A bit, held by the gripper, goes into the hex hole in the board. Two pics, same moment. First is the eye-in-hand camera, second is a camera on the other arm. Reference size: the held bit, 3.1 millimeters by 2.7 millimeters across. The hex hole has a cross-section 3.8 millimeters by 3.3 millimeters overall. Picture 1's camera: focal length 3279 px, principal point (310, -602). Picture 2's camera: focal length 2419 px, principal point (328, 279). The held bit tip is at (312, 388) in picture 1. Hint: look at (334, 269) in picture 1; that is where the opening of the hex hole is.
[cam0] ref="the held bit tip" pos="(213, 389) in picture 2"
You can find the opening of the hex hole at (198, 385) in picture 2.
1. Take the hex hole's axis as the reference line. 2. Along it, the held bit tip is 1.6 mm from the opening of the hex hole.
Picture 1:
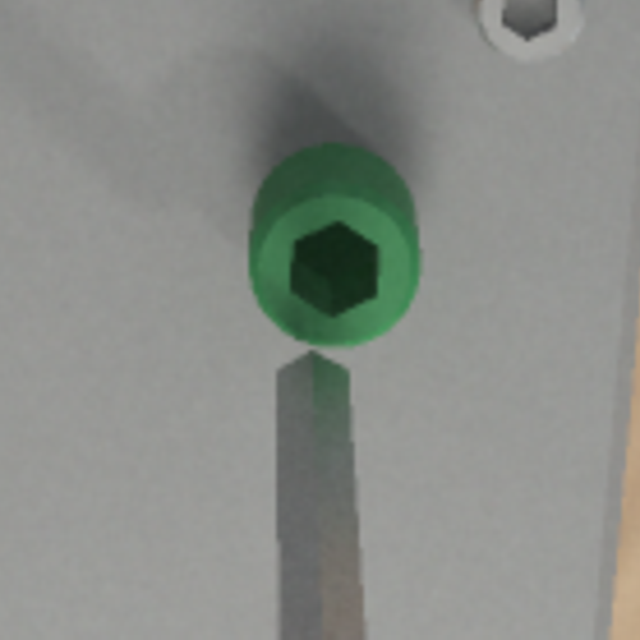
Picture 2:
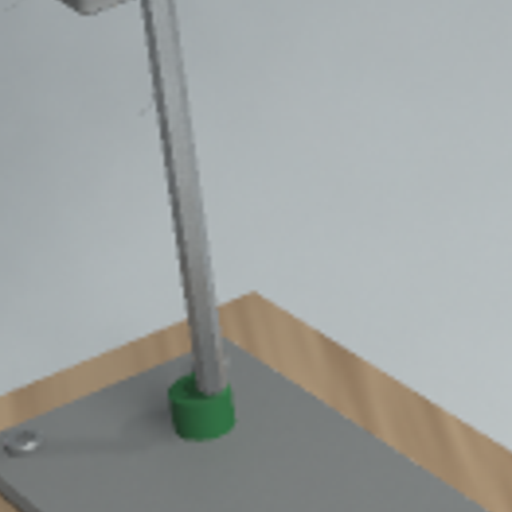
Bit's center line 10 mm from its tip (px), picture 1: (316, 503)
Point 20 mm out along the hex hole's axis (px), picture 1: (340, 505)
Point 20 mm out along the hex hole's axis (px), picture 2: (173, 214)
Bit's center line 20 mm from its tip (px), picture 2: (188, 213)
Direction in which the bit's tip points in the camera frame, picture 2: [0.10, 0.88, 0.45]
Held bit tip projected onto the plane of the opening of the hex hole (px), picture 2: (215, 402)
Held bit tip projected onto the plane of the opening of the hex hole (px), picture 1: (312, 371)
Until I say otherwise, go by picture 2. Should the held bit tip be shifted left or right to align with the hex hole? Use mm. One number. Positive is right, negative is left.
-1.4
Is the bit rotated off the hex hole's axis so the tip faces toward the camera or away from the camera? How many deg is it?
1.0° toward
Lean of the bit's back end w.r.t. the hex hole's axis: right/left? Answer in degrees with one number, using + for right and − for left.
0.1
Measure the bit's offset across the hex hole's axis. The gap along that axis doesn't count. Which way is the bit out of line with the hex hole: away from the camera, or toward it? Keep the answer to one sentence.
It is out of line toward the camera.
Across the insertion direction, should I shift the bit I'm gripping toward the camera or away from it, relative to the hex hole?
I should shift it away from the camera.
